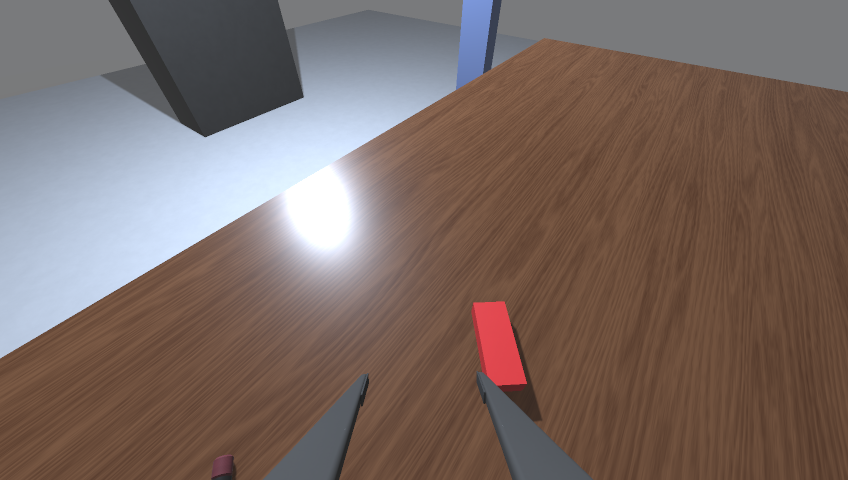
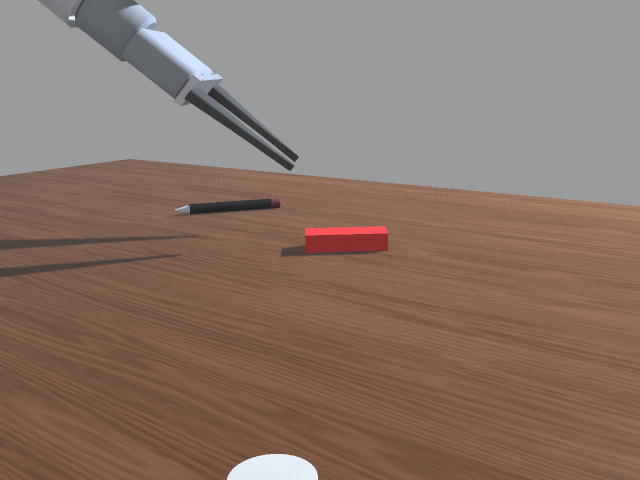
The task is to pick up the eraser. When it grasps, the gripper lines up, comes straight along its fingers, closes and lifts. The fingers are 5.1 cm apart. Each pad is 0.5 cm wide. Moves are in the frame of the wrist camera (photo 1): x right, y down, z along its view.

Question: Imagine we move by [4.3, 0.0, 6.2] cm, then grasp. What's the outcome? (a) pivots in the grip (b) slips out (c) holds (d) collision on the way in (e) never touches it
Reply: c
